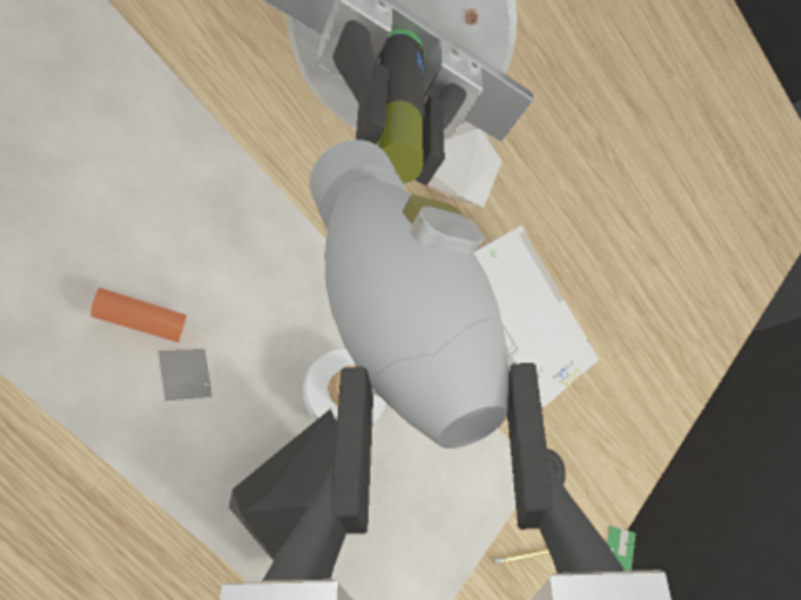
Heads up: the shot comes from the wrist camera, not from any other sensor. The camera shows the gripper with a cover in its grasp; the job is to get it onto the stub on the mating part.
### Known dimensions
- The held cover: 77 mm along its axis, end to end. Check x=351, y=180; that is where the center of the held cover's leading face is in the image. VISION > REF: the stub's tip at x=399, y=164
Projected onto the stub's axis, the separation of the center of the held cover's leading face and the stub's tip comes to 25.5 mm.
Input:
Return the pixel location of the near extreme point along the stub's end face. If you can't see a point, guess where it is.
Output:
x=401, y=143
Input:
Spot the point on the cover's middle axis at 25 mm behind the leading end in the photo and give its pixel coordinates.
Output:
x=383, y=245
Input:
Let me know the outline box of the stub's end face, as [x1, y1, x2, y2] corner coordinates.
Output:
[376, 143, 422, 183]
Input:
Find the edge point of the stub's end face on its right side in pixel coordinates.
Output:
x=422, y=166
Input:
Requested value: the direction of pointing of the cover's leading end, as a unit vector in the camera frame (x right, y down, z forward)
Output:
[-0.38, -0.81, 0.44]
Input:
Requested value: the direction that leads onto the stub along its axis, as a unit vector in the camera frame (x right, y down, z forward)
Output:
[-0.03, -0.88, 0.47]
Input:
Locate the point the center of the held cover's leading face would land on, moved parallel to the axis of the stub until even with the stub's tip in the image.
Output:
x=356, y=119
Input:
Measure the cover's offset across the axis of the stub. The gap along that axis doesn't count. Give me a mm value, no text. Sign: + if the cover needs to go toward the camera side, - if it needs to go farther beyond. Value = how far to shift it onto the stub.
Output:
-12.3
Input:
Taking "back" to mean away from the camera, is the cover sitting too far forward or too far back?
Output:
too far forward
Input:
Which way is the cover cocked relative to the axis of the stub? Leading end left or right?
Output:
left
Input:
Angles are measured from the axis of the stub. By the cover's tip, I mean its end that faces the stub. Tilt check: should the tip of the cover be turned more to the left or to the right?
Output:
right
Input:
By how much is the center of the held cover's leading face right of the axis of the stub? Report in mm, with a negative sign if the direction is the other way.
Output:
-13.1
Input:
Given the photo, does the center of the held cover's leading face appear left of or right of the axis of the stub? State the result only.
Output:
left
